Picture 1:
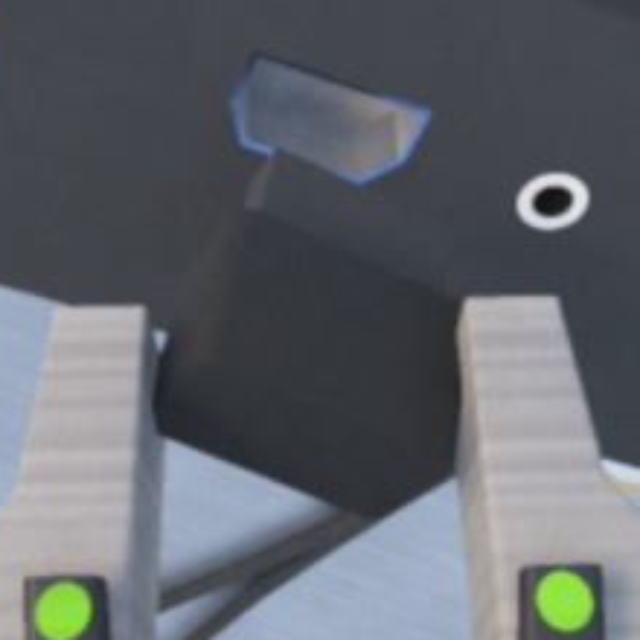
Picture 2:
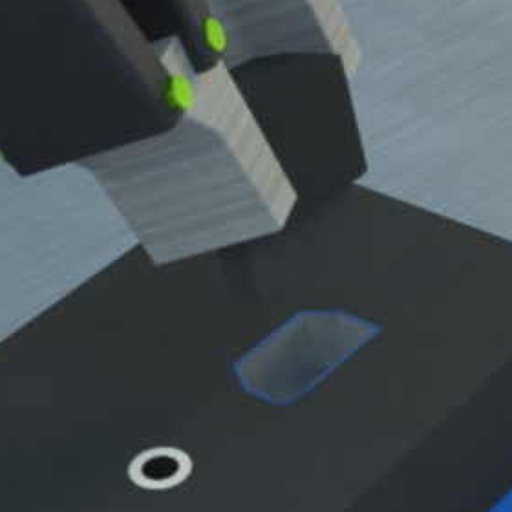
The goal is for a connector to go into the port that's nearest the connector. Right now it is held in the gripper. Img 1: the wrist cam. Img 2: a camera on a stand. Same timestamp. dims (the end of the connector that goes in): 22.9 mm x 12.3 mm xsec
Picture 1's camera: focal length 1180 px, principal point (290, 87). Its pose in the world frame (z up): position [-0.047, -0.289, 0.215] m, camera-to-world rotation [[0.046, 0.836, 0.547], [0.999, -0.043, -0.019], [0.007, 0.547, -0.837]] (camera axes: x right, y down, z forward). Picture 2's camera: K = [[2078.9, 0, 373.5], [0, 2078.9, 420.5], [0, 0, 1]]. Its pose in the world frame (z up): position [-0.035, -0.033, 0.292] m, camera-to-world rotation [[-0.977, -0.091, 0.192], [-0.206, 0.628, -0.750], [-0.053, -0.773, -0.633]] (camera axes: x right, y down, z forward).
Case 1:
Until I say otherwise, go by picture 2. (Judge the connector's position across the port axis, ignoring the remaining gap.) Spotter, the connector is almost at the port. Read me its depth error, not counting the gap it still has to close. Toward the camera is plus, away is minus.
+1.6 mm

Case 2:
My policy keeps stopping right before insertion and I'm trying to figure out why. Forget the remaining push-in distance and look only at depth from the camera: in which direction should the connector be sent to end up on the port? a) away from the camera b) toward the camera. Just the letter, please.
a

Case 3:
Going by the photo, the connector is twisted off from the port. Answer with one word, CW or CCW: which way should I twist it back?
CCW

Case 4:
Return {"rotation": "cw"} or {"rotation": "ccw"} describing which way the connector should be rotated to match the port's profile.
{"rotation": "ccw"}

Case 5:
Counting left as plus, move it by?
-1.1 mm

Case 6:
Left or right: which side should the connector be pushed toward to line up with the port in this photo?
right

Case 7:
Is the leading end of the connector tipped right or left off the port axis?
Right

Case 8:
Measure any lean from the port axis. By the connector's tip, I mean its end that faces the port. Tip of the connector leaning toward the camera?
Yes

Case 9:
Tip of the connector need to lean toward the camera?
No
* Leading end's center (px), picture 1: (343, 212)
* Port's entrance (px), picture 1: (322, 123)
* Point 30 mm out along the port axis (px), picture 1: (331, 281)
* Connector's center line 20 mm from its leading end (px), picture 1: (311, 359)
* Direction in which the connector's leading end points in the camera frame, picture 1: [0.20, -0.71, 0.68]
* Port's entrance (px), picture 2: (301, 352)
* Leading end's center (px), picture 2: (286, 270)
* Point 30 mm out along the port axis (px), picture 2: (286, 195)
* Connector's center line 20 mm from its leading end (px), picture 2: (255, 148)
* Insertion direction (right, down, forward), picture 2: [0.05, 0.77, 0.63]
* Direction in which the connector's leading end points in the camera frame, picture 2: [0.22, 0.89, 0.40]
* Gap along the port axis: 17.5 mm
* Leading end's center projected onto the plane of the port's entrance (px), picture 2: (294, 359)
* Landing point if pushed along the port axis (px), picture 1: (337, 126)

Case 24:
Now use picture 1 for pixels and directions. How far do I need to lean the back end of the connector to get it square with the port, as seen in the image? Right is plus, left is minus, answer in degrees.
13°
